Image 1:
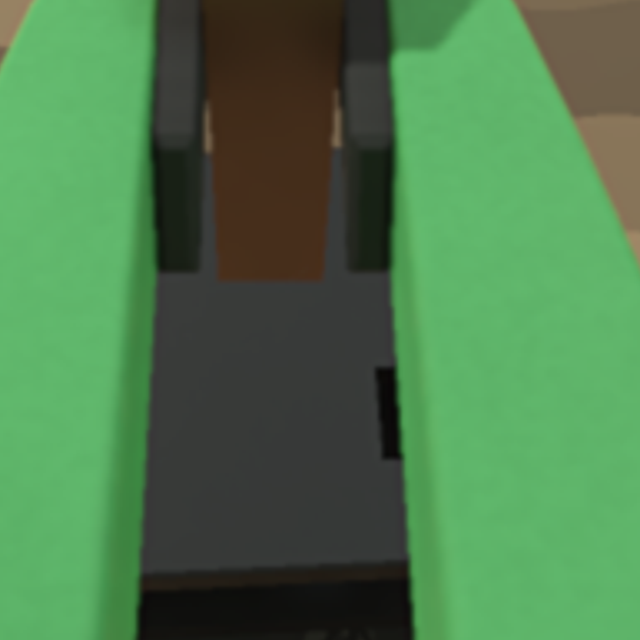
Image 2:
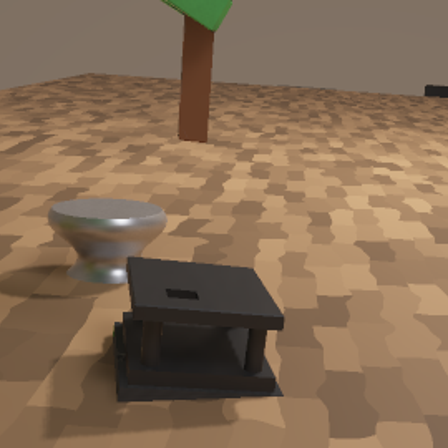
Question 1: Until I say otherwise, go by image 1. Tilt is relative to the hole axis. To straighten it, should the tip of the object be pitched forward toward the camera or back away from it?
The tip should be pitched forward toward the camera.
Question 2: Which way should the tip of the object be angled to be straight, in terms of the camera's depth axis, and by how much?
Toward the camera, 2°
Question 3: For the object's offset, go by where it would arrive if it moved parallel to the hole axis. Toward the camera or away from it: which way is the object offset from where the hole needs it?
Toward
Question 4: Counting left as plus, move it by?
-13.1 mm
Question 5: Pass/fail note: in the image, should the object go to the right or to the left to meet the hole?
To the right
